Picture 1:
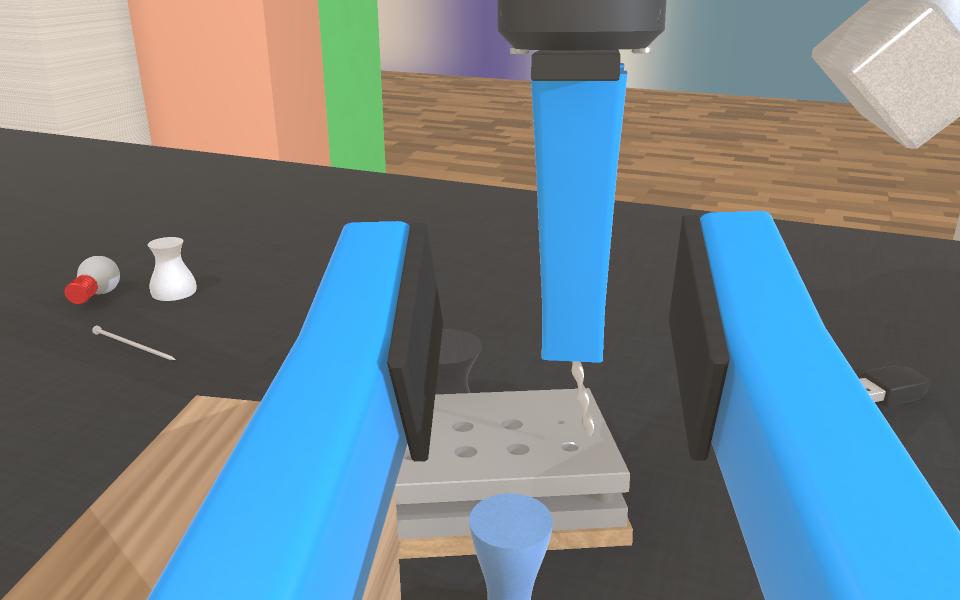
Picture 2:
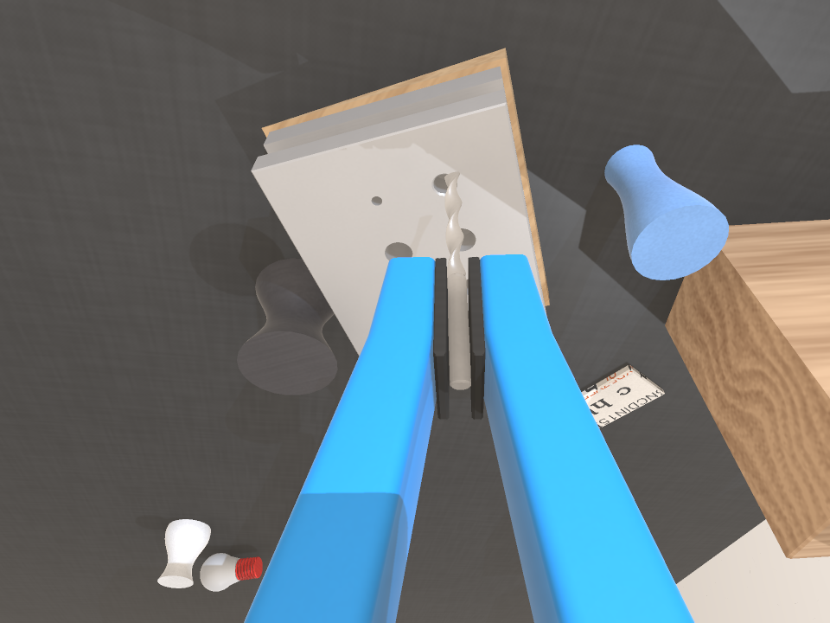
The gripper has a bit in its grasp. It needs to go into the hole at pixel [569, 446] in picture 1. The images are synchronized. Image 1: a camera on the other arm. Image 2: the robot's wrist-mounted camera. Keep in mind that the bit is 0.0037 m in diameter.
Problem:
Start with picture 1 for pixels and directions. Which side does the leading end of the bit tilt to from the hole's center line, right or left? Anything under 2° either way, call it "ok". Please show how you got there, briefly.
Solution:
Leading end at (589, 433)
20 mm back along its center line: (579, 378)
If it were straight, that would be at (592, 377)
The difference has a component of 13.2 px left
At about 3.19 px/mm, that's 13.2 / 3.19 = 4.1 mm
Its tail end leans asin(4.1 / 20) = 12° that way, so its leading end points right
So: right
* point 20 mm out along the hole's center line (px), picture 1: (571, 391)
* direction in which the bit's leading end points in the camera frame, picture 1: [0.21, 0.93, 0.32]
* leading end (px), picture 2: (452, 175)
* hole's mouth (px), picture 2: (444, 184)
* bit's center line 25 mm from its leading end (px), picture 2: (455, 265)
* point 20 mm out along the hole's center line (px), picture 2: (444, 236)
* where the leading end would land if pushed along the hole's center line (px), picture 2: (452, 160)
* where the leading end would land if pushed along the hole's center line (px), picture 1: (589, 451)
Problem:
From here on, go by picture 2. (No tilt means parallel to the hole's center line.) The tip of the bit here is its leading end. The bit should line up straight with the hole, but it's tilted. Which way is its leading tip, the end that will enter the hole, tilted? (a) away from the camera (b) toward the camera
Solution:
b
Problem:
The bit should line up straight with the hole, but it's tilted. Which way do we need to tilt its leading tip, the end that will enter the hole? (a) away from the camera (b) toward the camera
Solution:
a
